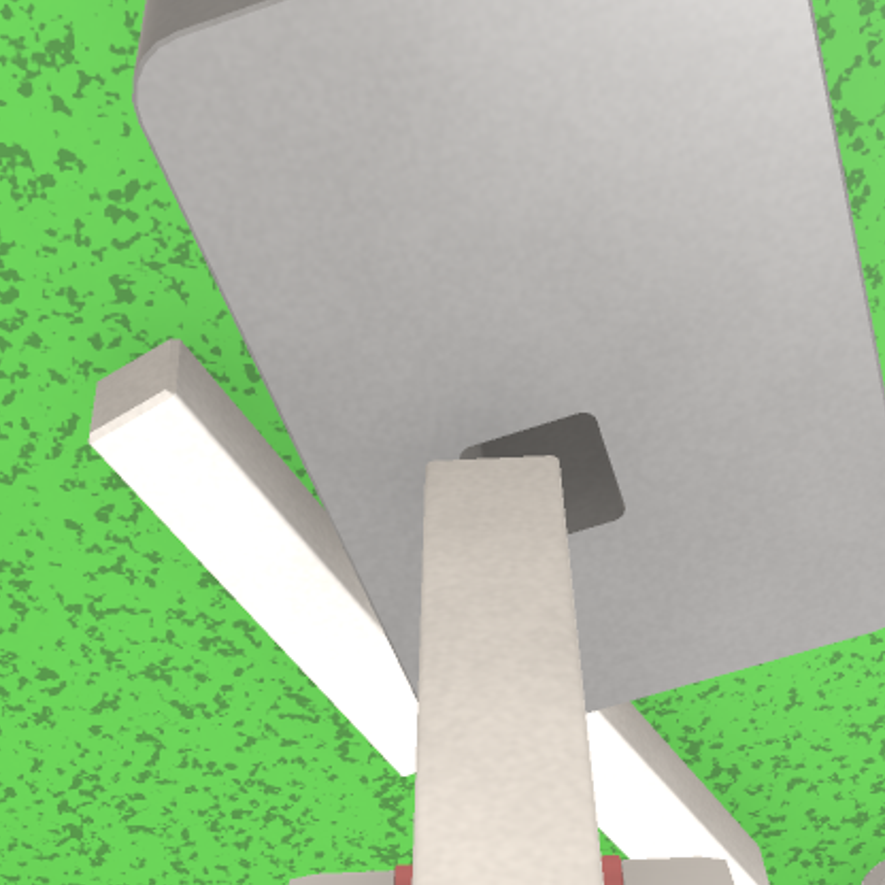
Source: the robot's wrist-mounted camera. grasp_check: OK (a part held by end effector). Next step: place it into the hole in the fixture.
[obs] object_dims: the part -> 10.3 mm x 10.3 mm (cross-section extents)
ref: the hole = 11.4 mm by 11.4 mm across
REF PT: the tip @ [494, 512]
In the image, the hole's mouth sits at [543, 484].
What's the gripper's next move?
Swing the part's rear end 3 degrees right and 8 degrees to the far side, pivoting on its tip. Twist it 15 degrees counterclockwise, as seen from its rear end. Shift the part 4.2 mm right and 1.5 mm to the far side. Then slide it straight in.
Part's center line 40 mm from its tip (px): [507, 844]
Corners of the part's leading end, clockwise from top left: [434, 464], [550, 459], [553, 558], [441, 564]
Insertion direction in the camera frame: [-0.09, -0.66, 0.75]
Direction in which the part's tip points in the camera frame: [-0.02, -0.55, 0.83]
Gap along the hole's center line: 4.5 mm
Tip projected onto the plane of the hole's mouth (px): [489, 478]
